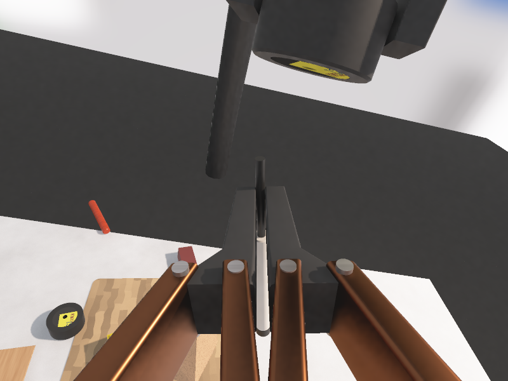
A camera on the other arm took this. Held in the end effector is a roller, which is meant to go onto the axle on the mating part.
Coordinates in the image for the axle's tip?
(259, 158)
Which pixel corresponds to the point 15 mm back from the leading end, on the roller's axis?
(325, 15)
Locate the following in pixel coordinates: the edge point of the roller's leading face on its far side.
(301, 72)
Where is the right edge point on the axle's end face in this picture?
(264, 158)
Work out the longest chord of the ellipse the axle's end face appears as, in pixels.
10 px
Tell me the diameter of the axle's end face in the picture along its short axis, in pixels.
5 px
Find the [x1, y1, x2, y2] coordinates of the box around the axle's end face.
[254, 156, 264, 160]
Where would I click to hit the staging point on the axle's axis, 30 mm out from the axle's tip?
(258, 79)
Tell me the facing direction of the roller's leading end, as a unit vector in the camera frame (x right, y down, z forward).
[-0.24, 0.91, 0.33]
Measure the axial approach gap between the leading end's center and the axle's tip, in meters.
0.034 m
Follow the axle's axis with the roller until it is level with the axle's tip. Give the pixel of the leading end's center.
(302, 162)
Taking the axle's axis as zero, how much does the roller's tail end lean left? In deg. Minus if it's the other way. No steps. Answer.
-14.2
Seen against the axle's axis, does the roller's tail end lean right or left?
Right
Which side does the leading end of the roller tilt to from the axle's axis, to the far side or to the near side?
Near side
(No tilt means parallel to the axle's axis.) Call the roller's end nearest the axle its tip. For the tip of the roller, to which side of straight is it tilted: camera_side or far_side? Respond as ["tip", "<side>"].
["tip", "camera_side"]
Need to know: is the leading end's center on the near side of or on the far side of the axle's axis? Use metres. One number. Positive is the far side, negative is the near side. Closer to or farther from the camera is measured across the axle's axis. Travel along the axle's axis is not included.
-0.003
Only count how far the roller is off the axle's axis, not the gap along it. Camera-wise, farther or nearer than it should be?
Nearer
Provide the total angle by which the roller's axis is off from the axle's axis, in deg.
21.4 degrees
